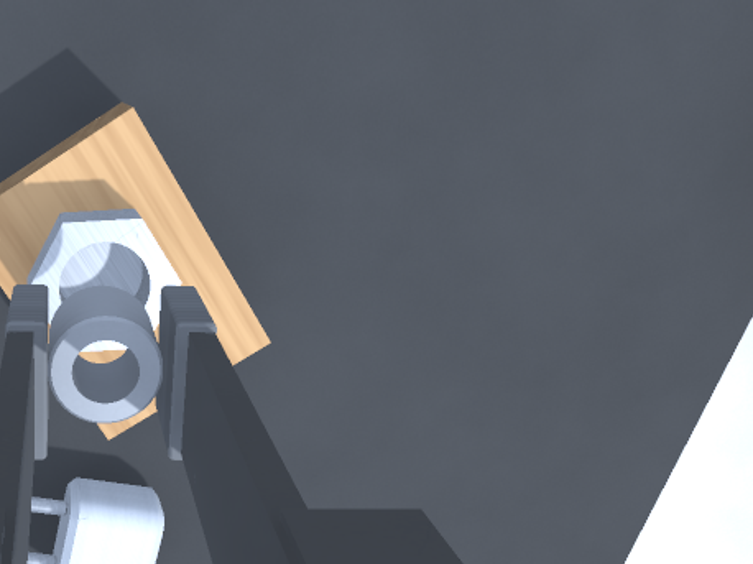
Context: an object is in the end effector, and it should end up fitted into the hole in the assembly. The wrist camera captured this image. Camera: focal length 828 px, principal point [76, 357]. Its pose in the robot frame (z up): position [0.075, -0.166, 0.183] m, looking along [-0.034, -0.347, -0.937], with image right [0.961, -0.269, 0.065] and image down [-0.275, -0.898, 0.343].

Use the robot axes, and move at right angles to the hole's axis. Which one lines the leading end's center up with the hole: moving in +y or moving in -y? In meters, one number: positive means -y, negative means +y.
-0.0019

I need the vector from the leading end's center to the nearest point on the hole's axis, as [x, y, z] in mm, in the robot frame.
[4.1, 1.9, 0.0]

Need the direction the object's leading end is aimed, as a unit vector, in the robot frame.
[0.05, 0.00, -1.00]

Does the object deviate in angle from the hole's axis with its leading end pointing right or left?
right

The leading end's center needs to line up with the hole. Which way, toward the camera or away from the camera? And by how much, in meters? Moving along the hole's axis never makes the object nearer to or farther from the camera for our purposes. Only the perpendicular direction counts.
toward, 0.0017 m

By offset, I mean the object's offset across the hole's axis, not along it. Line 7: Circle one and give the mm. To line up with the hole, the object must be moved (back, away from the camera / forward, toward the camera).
Forward, toward the camera, 1.7 mm

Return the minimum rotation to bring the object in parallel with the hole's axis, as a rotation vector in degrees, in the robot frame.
[0, 3, 0]
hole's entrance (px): [104, 287]
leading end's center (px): [100, 335]
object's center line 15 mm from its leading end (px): [104, 361]
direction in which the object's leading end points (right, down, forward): [-0.02, -0.36, 0.93]
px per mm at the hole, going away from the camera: 4.0
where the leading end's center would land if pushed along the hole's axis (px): [90, 299]
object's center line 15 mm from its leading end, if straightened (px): [108, 360]
